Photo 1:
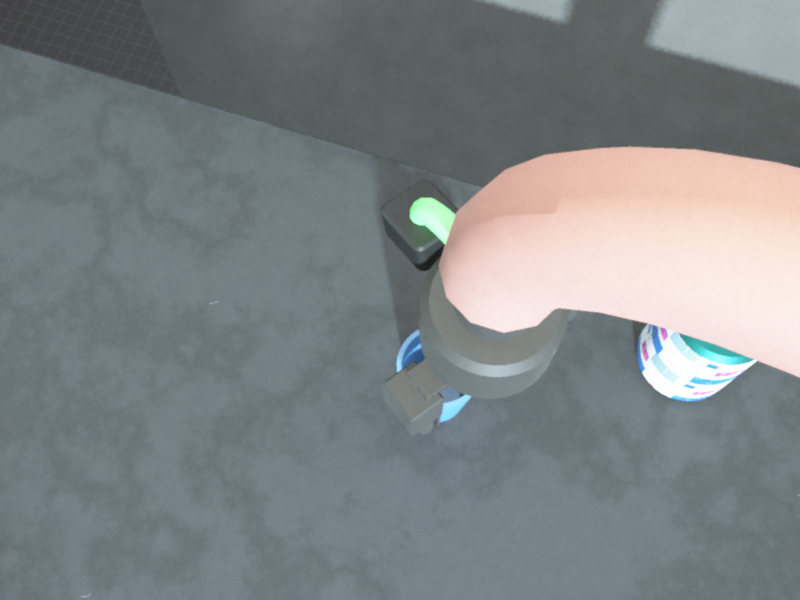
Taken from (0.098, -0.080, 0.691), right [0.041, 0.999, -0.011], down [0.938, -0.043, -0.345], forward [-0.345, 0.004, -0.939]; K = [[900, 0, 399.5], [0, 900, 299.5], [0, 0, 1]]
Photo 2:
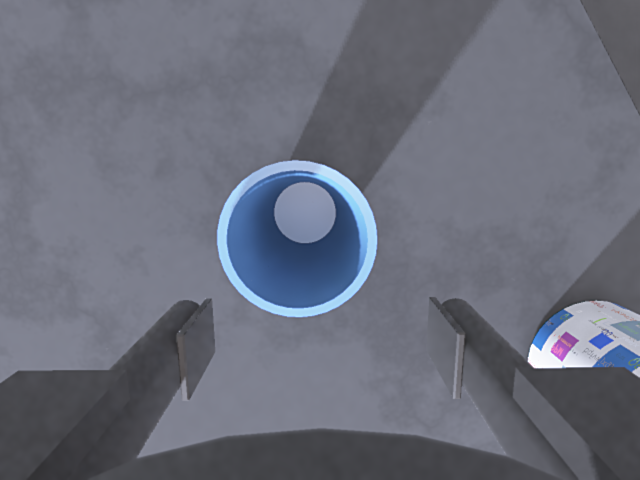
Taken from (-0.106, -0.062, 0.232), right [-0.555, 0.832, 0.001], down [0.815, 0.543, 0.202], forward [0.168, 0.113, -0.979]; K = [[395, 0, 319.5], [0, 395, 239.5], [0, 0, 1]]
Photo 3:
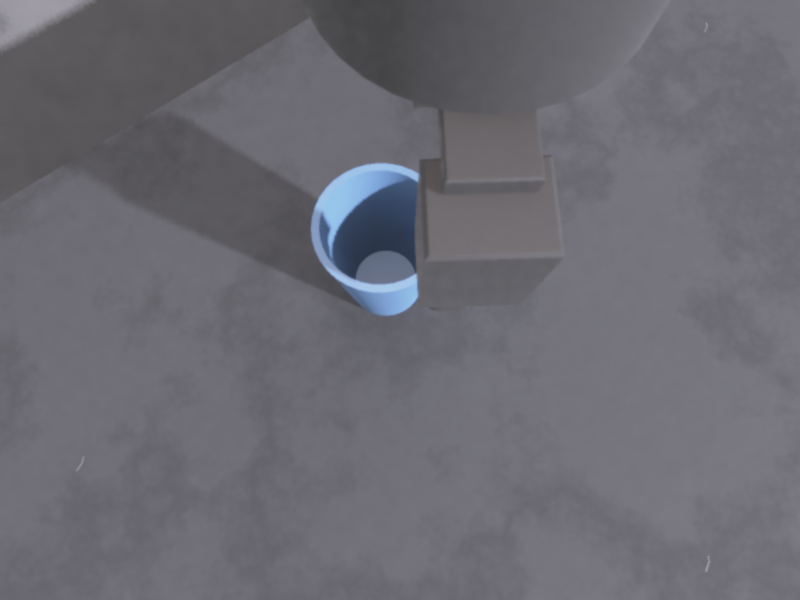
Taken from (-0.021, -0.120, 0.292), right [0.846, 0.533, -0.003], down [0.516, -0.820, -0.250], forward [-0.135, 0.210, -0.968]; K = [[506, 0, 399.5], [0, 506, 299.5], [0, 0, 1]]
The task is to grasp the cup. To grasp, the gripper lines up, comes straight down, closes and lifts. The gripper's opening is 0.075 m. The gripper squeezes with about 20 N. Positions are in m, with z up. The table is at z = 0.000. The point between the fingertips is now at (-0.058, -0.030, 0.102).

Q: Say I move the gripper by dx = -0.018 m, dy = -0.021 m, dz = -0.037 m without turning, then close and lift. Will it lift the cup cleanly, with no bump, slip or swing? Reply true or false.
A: true

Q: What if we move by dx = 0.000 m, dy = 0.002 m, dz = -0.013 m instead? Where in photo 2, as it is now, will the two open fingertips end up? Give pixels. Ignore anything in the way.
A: (226, 313) and (422, 312)

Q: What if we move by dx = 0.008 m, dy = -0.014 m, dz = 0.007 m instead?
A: (159, 331) and (384, 330)

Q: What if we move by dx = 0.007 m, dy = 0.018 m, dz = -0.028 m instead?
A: (260, 332) and (434, 331)

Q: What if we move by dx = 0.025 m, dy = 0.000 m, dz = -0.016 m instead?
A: (193, 356) and (379, 355)
